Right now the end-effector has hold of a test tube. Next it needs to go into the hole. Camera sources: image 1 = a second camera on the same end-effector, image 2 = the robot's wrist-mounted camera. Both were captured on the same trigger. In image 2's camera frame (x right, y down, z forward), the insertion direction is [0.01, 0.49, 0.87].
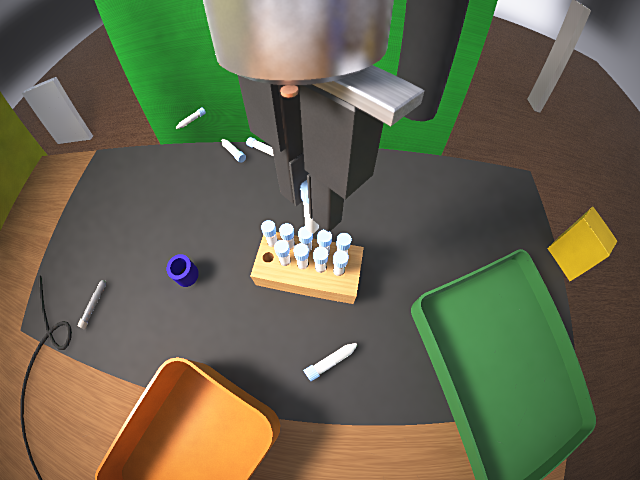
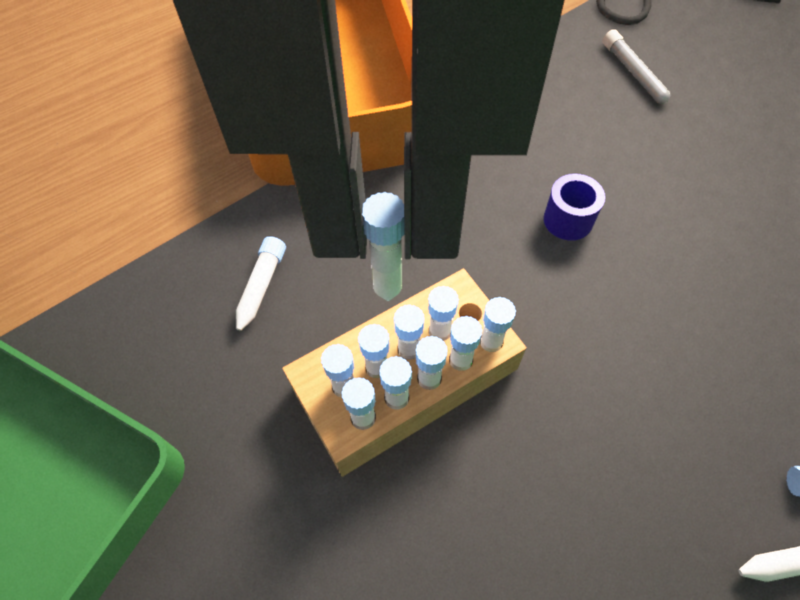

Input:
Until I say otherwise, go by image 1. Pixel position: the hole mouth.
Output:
[268, 257]

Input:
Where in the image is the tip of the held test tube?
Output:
[312, 232]

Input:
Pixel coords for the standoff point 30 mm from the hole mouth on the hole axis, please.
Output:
[262, 241]

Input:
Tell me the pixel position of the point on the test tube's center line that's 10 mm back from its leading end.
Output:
[312, 224]

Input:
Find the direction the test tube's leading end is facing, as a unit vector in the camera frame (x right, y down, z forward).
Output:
[0.00, 0.50, 0.86]

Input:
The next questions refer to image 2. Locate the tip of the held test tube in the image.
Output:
[388, 297]

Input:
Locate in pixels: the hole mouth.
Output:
[470, 313]

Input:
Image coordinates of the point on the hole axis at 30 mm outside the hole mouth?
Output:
[477, 277]

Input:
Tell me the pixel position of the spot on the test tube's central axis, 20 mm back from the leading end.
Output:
[386, 267]

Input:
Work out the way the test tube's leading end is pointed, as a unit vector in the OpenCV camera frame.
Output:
[0.01, 0.47, 0.88]

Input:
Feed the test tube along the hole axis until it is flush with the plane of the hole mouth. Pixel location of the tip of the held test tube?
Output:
[392, 362]

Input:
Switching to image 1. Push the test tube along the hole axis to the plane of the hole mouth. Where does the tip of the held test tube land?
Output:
[314, 263]

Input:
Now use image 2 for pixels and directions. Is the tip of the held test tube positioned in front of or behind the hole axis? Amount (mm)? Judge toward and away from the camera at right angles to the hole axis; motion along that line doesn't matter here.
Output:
in front, 26.1 mm

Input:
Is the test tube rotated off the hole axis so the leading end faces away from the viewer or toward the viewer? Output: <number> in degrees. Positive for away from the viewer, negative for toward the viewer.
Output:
+1.1

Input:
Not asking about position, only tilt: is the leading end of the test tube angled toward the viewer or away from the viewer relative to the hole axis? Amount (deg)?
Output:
away, 1.1 deg

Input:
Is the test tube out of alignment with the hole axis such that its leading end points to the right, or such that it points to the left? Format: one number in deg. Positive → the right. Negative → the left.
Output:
-0.5

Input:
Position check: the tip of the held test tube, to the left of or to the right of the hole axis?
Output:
left

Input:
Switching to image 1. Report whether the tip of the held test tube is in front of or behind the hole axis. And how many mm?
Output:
in front, 15.8 mm

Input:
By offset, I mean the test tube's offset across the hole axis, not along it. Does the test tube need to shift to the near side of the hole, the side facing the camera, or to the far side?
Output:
far

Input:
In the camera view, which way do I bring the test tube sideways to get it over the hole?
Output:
To the left

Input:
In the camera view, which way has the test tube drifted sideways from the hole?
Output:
To the right

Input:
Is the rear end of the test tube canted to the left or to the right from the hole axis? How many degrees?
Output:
right, 0.7 deg
